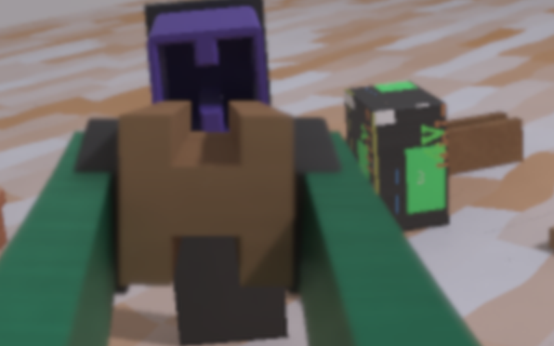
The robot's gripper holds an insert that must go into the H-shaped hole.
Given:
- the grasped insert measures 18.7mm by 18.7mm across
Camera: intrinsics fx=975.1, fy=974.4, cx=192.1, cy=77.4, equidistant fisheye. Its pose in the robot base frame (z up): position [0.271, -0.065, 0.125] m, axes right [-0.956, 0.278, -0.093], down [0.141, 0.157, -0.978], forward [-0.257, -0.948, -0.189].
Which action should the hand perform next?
Swing the insert's tail end 11° down in the image, pivoting on its leading end. Turn it 5° counterclockwise, as seen from its tail end. Shift the insert 0.005 m up in the image. Then push it straight in.
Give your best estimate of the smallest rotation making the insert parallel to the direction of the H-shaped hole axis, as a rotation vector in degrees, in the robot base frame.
[-11, 3, -1]
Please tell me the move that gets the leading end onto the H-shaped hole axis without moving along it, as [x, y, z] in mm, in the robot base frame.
[-0.4, 0.1, 5.2]
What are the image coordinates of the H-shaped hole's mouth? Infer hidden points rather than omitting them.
(209, 88)
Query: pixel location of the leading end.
(209, 151)
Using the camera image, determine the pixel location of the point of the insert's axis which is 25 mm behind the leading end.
(209, 161)
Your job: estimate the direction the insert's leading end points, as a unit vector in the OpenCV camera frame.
[0.02, 0.01, 1.00]
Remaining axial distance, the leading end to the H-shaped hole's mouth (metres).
Unclear when looking along the axis: probably 0.020 to 0.042 m. A look from the side would settle it.
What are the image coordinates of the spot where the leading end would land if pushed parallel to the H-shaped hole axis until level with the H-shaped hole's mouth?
(209, 111)
